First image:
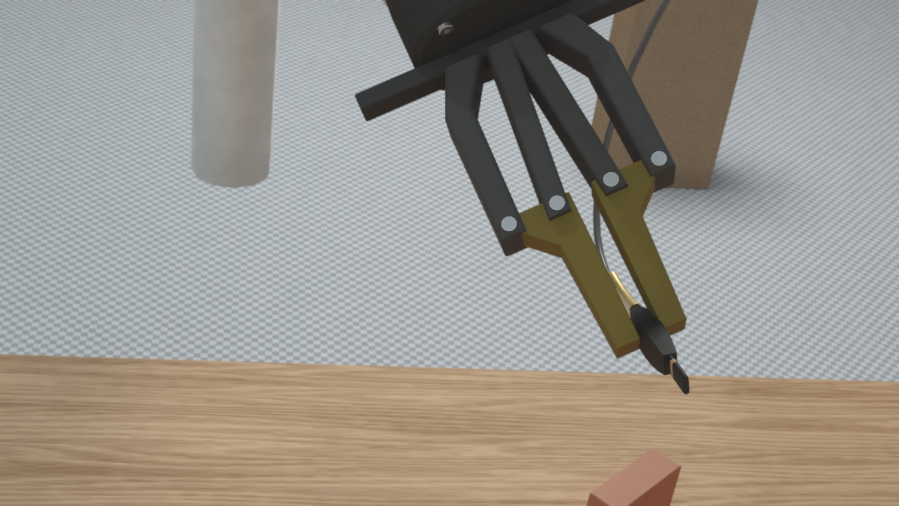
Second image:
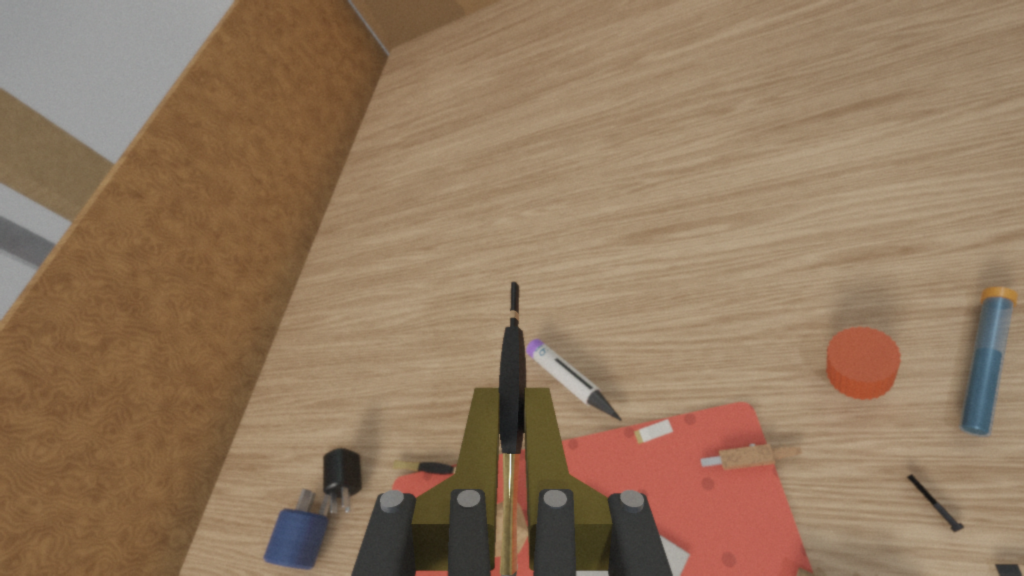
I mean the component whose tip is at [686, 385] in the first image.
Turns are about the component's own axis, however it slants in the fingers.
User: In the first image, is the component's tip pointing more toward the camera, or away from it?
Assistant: Toward
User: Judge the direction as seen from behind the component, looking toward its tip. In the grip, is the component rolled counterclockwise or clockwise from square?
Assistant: Counterclockwise
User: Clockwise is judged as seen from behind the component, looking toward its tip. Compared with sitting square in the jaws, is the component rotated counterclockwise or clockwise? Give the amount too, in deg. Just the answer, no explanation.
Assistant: Counterclockwise, 15°
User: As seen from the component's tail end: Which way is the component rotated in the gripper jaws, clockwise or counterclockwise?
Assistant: Counterclockwise
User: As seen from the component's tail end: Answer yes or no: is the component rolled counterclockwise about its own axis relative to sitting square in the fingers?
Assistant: Yes
